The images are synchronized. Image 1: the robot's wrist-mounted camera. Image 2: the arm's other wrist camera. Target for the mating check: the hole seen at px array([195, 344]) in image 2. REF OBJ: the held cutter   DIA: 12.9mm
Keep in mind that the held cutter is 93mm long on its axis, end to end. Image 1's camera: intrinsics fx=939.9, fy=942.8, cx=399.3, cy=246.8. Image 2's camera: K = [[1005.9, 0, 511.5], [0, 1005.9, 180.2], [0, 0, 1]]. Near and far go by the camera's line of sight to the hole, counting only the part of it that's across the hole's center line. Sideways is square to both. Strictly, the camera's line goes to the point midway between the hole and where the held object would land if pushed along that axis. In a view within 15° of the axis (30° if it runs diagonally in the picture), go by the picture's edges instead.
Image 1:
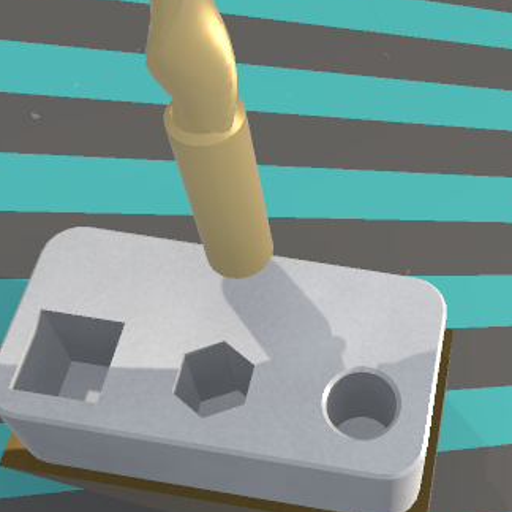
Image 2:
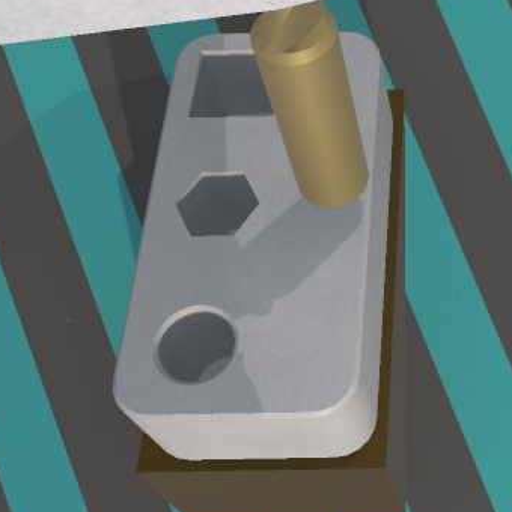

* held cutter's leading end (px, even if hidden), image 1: (240, 253)
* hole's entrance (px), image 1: (361, 402)
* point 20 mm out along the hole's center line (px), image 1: (362, 355)
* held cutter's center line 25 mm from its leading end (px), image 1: (220, 175)
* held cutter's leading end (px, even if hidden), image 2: (334, 181)
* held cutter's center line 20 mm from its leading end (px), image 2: (316, 115)
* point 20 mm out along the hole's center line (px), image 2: (160, 296)
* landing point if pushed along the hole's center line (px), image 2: (340, 202)
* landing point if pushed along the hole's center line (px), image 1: (244, 273)

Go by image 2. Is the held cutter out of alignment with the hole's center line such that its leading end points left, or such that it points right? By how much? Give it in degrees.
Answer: 2° left

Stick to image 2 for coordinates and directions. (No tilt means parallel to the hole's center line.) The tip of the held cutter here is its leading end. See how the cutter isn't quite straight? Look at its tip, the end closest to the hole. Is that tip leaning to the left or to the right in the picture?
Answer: Left

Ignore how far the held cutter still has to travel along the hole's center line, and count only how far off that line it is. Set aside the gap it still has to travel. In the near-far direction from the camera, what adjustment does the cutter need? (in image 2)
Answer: Move it nearer the camera.

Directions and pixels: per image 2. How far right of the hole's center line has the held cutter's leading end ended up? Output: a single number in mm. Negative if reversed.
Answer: 34.0

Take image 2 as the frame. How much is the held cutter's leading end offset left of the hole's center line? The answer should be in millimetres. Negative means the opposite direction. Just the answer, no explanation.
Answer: -34.0

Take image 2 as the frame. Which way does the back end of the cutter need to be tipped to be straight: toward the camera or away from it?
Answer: The back end needs to be tipped toward the camera.

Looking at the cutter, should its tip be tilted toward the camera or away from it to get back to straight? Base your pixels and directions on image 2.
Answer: away
